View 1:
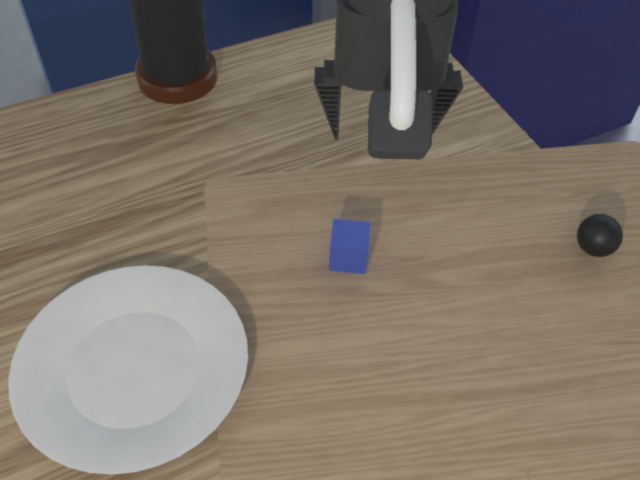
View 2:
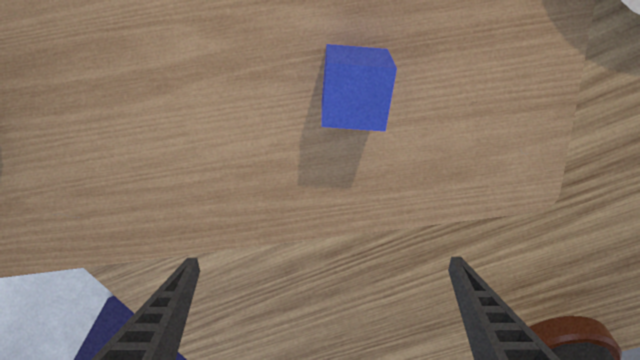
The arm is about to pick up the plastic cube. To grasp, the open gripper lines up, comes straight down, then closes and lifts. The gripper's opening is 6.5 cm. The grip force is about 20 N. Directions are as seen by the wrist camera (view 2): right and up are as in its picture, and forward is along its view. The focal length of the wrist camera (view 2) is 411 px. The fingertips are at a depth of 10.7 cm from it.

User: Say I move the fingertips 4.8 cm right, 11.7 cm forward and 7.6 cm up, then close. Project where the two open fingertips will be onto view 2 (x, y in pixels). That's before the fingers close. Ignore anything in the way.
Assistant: (351, 81) and (470, 80)

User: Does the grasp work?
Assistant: No.
